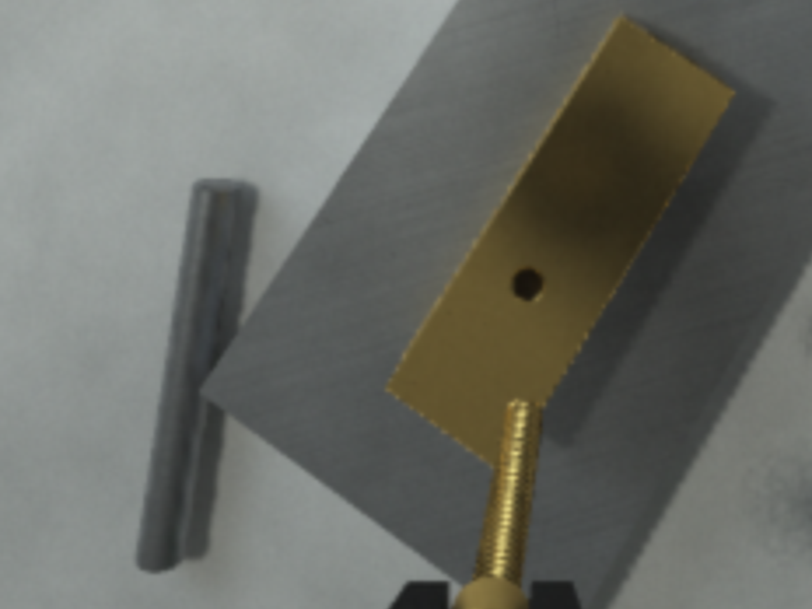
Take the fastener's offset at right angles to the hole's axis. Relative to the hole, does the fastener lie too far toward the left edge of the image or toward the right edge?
It lies too far toward the right edge.
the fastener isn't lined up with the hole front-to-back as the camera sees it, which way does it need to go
back, away from the camera
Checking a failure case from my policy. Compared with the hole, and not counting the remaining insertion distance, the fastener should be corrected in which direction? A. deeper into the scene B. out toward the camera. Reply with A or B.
A
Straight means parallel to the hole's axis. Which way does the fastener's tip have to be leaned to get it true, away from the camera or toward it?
Away
